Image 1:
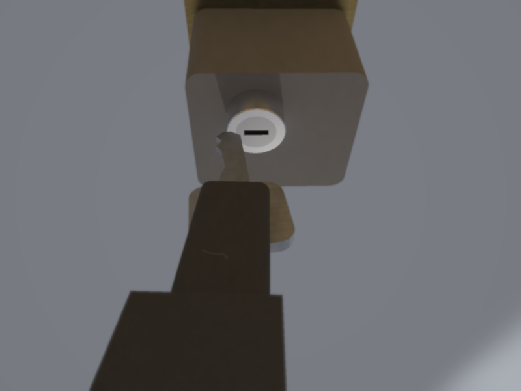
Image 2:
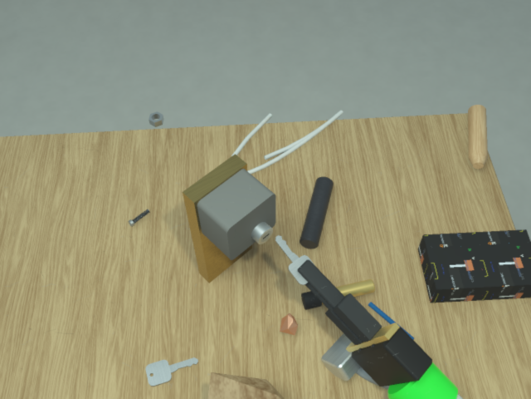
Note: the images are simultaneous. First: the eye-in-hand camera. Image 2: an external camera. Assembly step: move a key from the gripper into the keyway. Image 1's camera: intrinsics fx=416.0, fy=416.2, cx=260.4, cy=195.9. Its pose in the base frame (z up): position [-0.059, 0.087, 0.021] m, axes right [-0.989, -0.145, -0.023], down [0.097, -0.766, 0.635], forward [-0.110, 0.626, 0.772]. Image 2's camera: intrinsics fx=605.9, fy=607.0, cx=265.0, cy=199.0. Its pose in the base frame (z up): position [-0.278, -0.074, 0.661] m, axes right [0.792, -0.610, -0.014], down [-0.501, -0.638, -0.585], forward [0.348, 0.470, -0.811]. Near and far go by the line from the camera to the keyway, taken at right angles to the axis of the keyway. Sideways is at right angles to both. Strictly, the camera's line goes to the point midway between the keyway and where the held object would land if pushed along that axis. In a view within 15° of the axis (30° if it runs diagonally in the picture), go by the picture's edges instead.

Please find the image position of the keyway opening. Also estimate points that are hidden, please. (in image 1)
[256, 132]

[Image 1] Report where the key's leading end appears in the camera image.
[227, 134]

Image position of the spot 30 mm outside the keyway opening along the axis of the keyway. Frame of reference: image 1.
[259, 196]

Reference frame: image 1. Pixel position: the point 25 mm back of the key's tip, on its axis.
[232, 173]

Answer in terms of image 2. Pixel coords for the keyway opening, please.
[265, 236]

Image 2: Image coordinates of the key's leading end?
[276, 236]

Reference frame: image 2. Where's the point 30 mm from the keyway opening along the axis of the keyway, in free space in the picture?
[286, 254]

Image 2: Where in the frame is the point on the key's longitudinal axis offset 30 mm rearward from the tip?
[294, 258]

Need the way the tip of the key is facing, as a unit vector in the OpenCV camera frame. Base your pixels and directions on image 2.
[-0.60, -0.76, 0.25]

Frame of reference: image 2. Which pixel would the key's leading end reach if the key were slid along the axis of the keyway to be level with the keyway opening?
[273, 233]

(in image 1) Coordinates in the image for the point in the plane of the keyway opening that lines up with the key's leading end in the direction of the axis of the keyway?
[227, 123]

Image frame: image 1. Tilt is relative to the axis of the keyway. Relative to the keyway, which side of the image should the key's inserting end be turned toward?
Right

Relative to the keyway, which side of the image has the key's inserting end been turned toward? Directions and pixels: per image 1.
Left

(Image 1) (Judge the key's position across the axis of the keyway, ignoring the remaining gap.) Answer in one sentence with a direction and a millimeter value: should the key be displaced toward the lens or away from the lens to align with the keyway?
It should be displaced 5 mm away from the lens.

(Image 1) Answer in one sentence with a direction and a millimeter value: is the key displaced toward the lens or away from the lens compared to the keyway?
It is displaced 5 mm toward the lens.

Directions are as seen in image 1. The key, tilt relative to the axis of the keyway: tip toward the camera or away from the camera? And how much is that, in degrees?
Away, 14°

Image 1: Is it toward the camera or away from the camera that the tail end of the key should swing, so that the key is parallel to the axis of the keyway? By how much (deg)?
Away, 14°

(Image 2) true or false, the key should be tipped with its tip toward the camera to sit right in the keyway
false

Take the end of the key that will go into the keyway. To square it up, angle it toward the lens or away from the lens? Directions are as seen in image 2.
Away from the lens
